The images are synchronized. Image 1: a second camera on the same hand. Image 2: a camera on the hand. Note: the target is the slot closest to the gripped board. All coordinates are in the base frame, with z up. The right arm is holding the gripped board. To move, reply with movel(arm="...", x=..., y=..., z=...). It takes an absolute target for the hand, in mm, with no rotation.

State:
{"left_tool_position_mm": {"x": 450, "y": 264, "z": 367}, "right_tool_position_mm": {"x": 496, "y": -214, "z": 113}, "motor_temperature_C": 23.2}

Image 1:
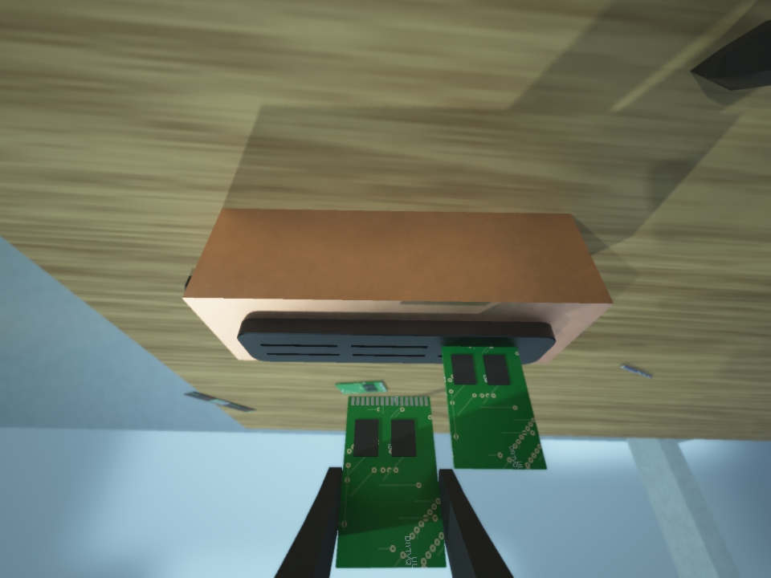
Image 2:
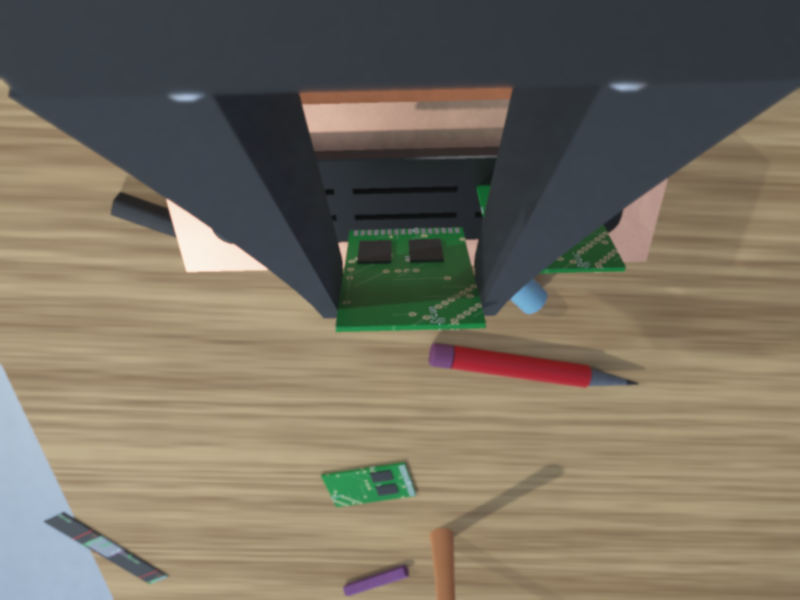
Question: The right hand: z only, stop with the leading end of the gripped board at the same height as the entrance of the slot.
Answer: movel(arm="right", x=496, y=-214, z=92)

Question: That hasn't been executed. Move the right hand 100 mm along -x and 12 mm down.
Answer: movel(arm="right", x=396, y=-214, z=101)
